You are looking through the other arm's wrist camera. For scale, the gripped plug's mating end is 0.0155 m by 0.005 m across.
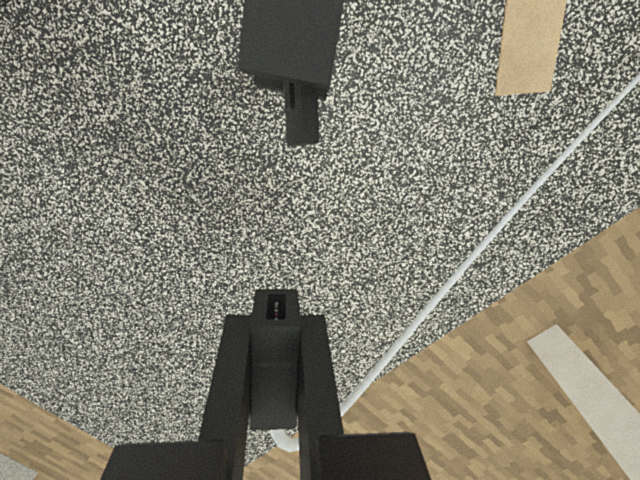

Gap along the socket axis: 43.4 mm

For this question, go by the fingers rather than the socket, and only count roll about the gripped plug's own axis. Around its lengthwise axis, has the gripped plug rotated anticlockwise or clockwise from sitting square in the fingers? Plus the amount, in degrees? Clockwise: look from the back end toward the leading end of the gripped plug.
22° anticlockwise

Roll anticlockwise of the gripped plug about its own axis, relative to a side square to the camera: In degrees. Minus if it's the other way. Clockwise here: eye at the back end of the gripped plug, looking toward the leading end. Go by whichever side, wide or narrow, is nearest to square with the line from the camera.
+20
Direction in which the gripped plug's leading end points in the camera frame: [0.04, 0.97, 0.22]
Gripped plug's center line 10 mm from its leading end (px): [300, 109]
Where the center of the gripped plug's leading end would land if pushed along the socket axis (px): [296, 280]

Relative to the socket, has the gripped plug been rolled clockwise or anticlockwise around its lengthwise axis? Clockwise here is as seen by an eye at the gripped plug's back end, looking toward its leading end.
Anticlockwise

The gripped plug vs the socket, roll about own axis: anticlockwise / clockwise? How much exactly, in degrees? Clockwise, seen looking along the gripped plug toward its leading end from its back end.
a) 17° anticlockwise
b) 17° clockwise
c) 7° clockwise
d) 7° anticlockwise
a
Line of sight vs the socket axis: 64°

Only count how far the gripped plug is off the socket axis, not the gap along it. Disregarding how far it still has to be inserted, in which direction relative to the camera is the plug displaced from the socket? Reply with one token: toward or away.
away
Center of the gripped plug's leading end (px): [302, 145]

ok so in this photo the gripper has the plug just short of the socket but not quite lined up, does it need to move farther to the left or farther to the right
farther to the left

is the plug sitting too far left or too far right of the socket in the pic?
too far right

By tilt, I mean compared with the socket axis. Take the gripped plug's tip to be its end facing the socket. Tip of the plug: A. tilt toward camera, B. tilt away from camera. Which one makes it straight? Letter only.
B

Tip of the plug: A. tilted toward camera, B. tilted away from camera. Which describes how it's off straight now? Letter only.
A
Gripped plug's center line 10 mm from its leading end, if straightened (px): [303, 109]
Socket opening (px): [276, 305]
